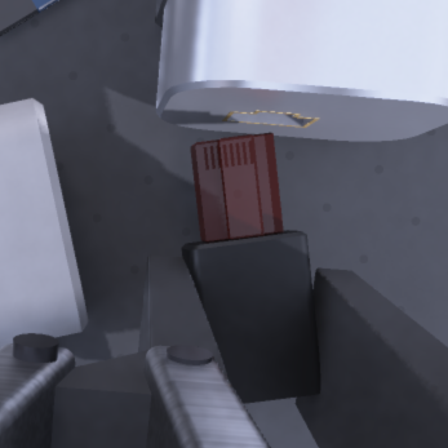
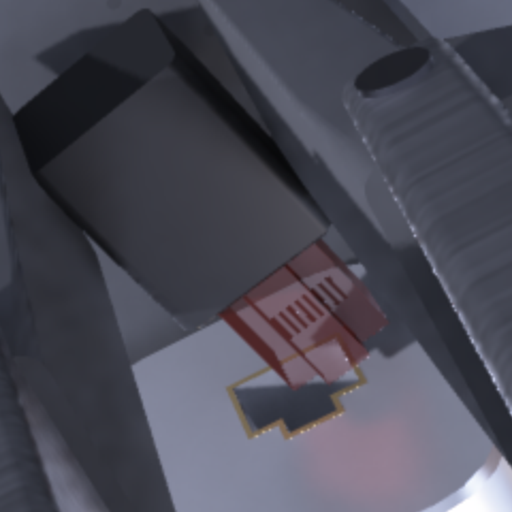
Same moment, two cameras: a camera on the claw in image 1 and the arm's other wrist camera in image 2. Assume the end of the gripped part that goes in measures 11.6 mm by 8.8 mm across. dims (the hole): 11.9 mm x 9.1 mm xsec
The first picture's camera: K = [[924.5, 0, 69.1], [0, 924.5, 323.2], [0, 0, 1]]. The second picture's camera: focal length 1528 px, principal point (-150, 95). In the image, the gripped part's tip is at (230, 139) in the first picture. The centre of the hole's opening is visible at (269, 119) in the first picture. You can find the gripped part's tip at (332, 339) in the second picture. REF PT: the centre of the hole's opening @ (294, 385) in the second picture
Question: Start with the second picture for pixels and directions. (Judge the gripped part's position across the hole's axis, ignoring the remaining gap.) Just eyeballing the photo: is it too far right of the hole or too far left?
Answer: It's too far right.
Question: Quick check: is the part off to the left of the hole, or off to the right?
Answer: It's off to the right.
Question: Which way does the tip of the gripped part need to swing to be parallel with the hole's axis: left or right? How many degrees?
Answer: Left, 12 deg
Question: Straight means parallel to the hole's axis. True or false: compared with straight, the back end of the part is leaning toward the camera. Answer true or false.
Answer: false
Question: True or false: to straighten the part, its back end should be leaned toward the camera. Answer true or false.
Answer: true
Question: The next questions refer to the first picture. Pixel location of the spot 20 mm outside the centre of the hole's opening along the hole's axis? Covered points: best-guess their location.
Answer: (257, 251)
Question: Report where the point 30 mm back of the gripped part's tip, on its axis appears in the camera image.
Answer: (252, 333)
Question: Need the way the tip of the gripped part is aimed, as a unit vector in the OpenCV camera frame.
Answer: [-0.13, -0.98, -0.11]
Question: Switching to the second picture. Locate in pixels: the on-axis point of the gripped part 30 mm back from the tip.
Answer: (151, 153)
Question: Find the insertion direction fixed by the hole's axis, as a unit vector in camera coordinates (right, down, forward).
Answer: [0.51, 0.73, 0.45]
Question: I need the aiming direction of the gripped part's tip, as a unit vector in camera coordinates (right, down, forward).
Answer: [0.68, 0.64, 0.35]
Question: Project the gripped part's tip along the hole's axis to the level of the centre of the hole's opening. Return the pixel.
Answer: (344, 360)
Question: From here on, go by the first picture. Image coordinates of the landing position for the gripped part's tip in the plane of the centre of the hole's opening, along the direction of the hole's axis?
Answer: (232, 116)
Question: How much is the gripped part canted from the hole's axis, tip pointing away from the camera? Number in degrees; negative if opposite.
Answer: -6
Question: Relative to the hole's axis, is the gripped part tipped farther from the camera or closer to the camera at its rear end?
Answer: Farther
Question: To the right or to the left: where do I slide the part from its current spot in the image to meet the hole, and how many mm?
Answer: To the right, 5.5 mm
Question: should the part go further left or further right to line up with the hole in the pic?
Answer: further right
